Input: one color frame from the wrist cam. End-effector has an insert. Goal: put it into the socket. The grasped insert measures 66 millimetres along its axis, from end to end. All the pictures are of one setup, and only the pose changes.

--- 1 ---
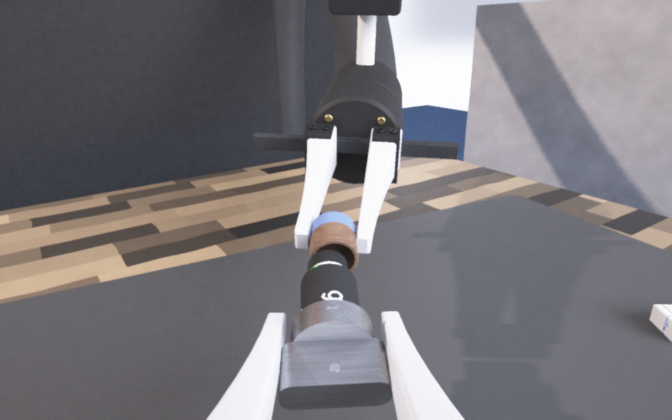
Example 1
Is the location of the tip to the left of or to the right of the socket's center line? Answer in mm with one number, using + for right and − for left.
-3.1
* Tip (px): (327, 264)
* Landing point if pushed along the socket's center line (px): (327, 259)
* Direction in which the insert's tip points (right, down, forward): [-0.06, -0.54, 0.84]
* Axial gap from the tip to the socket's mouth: 3.3 mm

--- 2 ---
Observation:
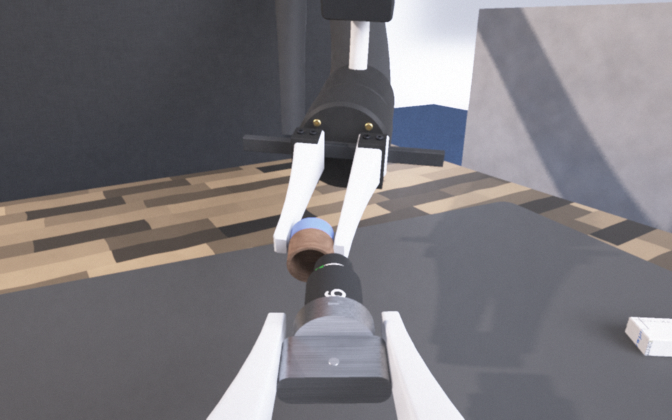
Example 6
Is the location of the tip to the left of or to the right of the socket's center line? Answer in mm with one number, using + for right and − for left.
10.4
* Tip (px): (333, 268)
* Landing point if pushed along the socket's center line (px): (333, 260)
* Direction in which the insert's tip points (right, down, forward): [-0.01, -0.47, 0.88]
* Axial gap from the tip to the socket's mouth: 5.3 mm

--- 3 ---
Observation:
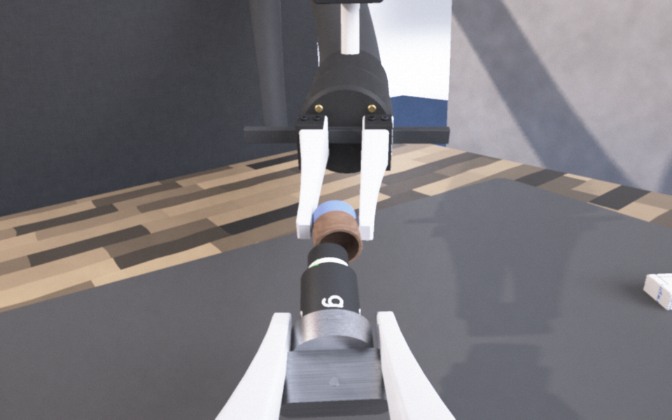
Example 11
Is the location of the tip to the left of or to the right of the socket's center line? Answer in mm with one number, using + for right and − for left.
-5.1
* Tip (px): (327, 255)
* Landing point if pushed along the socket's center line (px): (326, 246)
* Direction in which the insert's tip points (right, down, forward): [-0.05, -0.69, 0.73]
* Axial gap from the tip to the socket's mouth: 6.7 mm

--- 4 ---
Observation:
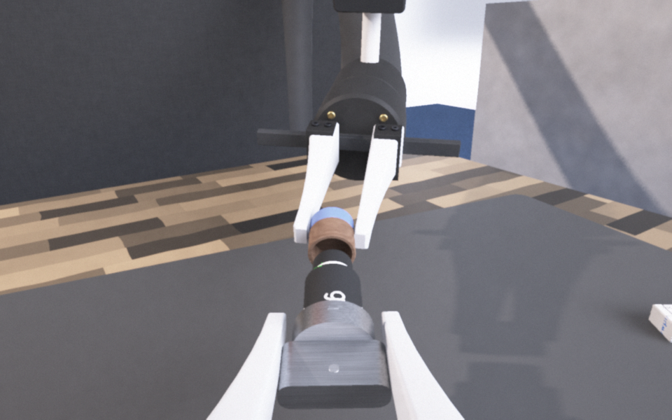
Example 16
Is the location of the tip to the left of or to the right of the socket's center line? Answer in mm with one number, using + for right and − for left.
0.2
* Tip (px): (332, 264)
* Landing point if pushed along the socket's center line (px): (332, 254)
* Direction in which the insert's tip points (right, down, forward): [-0.02, -0.55, 0.84]
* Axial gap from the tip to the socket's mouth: 6.9 mm

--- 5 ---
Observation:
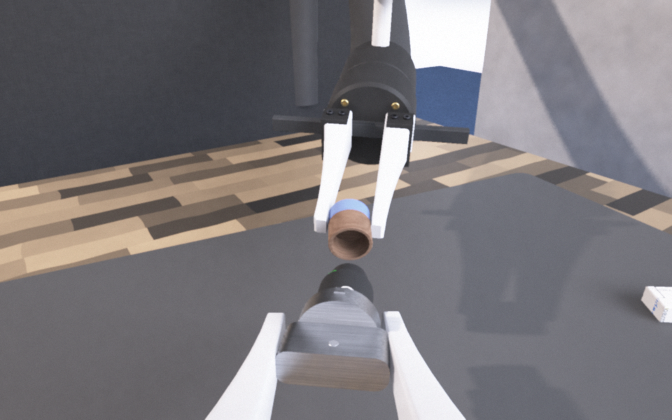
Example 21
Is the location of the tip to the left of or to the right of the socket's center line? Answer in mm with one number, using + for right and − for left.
-1.7
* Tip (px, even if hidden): (348, 280)
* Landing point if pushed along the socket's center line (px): (347, 245)
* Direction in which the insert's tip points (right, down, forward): [0.11, -0.29, 0.95]
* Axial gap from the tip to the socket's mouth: 23.1 mm

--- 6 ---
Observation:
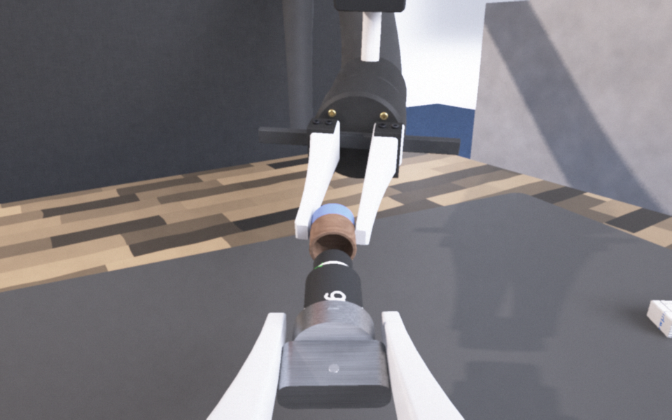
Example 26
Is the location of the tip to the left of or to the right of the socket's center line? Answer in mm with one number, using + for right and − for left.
0.0
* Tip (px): (333, 264)
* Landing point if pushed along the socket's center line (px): (332, 250)
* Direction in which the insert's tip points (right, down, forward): [-0.01, -0.55, 0.84]
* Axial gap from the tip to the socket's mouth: 9.8 mm
